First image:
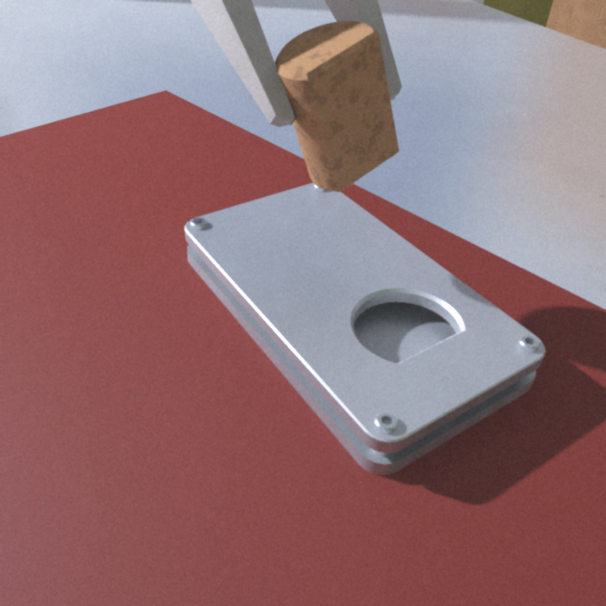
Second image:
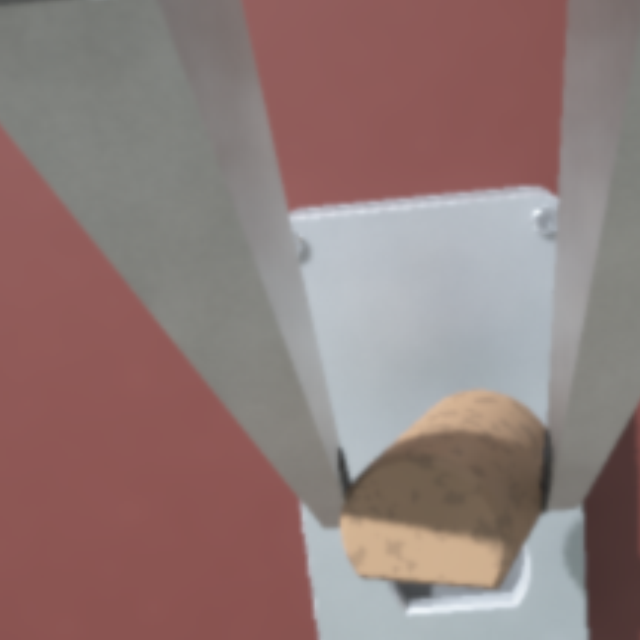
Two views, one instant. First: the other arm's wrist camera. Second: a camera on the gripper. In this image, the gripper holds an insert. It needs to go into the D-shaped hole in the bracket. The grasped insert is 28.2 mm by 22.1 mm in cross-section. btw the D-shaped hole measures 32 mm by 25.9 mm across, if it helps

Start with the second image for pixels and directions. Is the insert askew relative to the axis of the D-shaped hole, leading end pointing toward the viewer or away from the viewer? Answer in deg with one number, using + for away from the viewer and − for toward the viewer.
4

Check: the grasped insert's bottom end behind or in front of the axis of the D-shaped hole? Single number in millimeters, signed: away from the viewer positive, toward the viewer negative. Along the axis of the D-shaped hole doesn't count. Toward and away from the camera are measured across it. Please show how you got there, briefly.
The second image: leading end at [485, 459], D-shaped hole at [458, 569]
The first image: leading end at [354, 164], D-shaped hole at [407, 324]
Let g be the gap along the axis, d the offset away from the second image's camera, and s the offset to the right in the second image
s ≈ 8.7 mm
In the second image it looks -20.0 mm out along the axis: 0.47 g + 0.88 d - 0.03 s = -20.0
In the first image it looks 44.7 mm out along the axis: 0.75 g - 0.41 d + 0.52 s = 44.7
Solving: g = 32.0 mm, d = -39.5 mm
Answer: -39.5

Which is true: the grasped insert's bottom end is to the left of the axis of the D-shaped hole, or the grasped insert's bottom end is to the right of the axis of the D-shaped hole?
Right
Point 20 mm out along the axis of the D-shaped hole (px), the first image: [418, 270]
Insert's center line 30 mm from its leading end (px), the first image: [332, 74]
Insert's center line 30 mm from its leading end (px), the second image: [437, 520]
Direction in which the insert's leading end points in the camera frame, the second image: [0.36, -0.28, 0.89]
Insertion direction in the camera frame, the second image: [0.03, -0.32, 0.95]
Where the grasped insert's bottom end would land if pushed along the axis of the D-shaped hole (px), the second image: [475, 406]
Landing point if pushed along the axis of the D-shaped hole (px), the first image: [345, 250]
